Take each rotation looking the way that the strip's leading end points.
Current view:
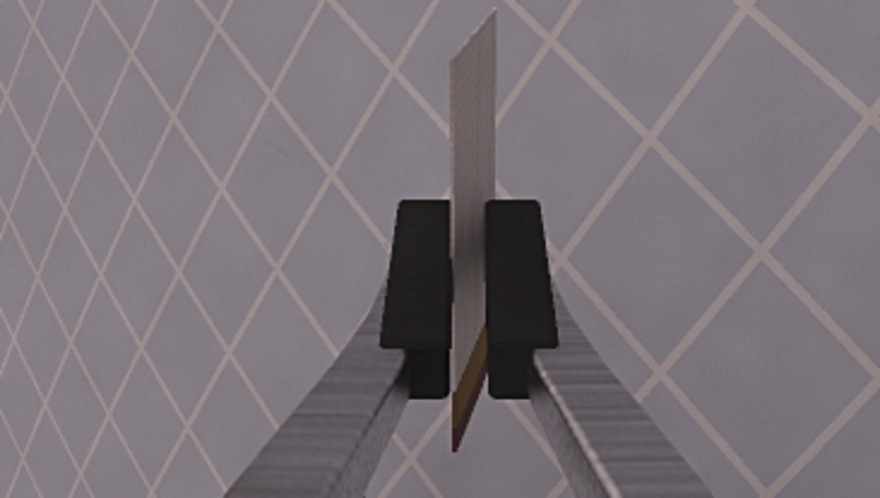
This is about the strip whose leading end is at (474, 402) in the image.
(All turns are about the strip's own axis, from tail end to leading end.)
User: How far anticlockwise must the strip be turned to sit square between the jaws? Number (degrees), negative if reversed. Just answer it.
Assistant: 13

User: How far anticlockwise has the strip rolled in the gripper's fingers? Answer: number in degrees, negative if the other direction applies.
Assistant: -13
